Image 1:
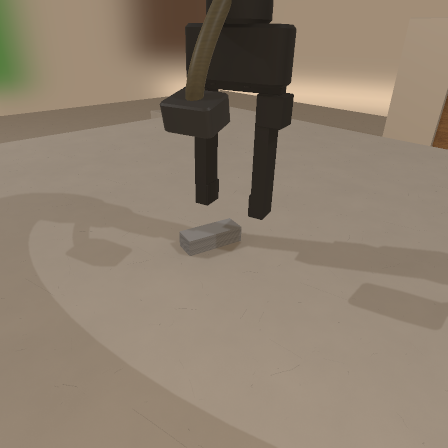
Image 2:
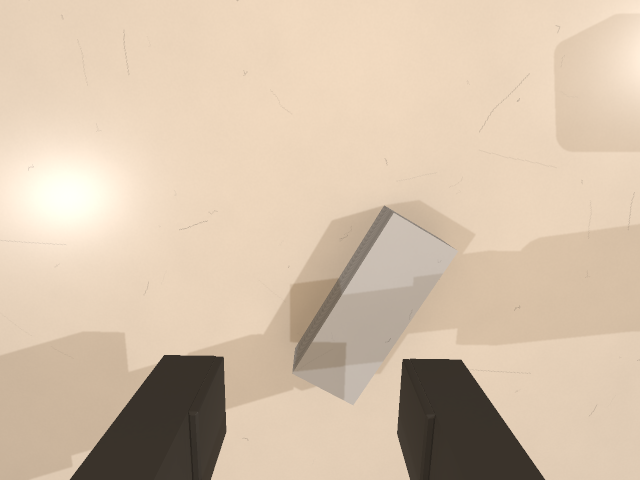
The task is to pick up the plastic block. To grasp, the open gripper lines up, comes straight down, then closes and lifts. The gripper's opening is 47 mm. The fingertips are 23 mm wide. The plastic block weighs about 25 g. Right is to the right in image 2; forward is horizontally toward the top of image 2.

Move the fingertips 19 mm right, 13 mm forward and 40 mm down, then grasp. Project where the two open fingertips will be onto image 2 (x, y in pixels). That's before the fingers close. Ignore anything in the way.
(302, 295) and (431, 297)

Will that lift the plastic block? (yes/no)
yes
